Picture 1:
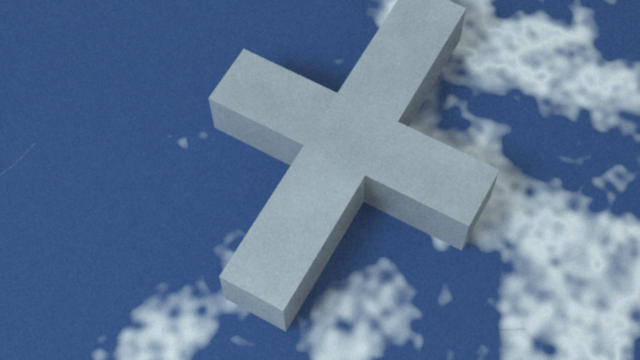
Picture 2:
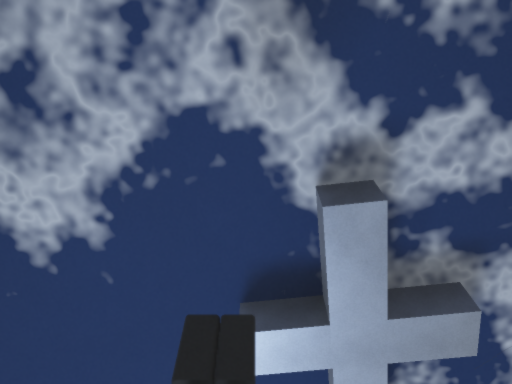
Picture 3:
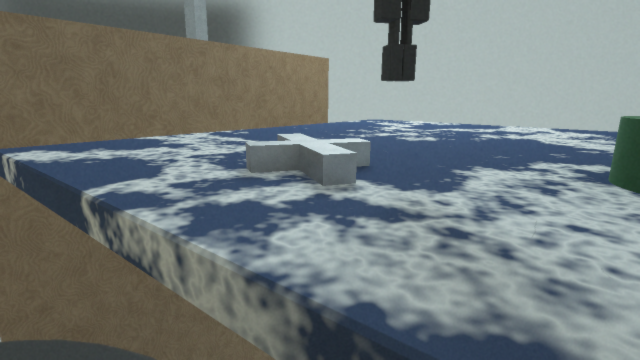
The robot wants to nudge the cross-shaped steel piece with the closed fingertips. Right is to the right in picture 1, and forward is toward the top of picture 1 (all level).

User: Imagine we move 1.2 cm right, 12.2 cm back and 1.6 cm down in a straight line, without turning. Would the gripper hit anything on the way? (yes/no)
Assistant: no
